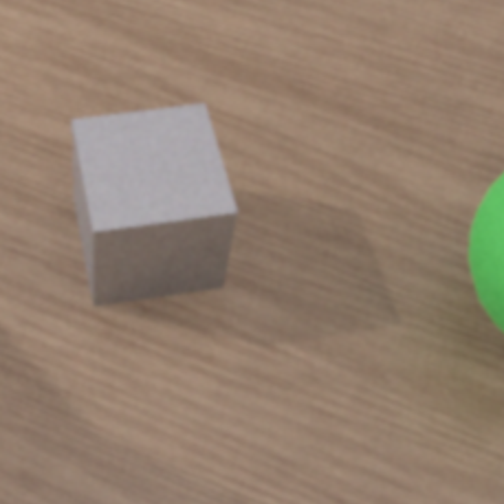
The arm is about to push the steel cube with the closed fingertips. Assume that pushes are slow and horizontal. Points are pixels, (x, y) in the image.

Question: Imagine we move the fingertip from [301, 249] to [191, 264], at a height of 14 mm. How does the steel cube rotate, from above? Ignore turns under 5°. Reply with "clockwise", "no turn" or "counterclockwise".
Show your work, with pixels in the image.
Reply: In the image, it goes mostly left.
The center of mass is at [148, 205]. Projected to the push's height, it's at [148, 217].
The push's line passes below the center of mass.
Pushing left, below the center of mass, turns it clockwise.
Answer: clockwise
